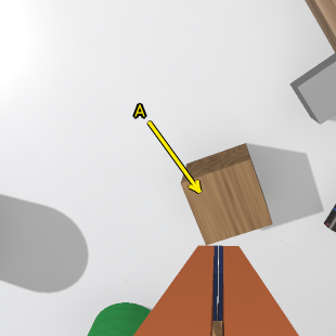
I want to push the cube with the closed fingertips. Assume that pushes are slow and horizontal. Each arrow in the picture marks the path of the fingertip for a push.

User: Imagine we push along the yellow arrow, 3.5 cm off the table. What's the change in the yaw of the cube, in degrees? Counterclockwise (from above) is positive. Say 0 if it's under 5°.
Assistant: 23
